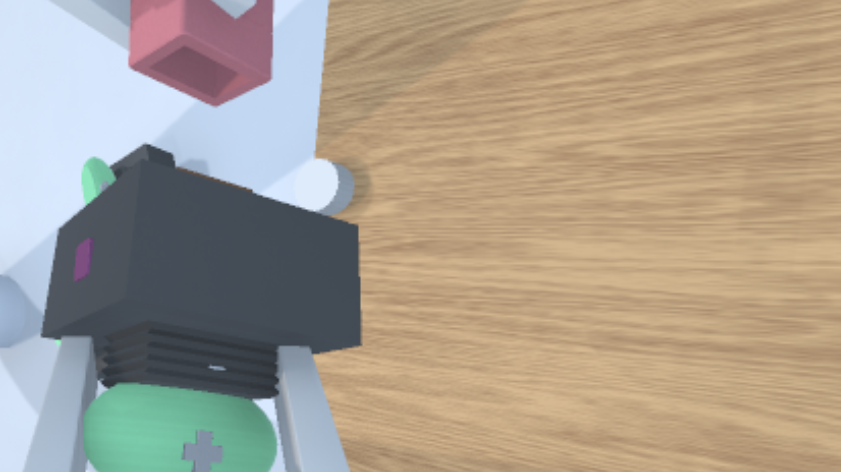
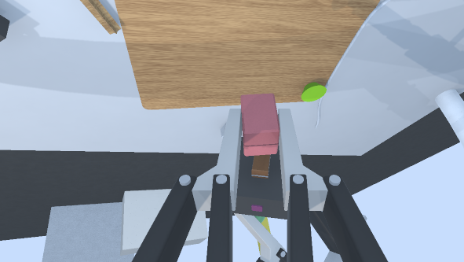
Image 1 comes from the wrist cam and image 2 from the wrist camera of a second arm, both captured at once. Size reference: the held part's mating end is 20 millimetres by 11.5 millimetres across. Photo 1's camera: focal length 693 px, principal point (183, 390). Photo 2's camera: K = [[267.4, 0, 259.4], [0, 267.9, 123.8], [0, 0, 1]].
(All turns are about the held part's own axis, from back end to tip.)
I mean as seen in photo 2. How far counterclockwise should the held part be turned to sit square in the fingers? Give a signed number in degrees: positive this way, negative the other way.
-28.9

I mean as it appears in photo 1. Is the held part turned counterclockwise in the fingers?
no

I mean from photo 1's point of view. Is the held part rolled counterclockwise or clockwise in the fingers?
clockwise

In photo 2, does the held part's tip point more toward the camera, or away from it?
toward
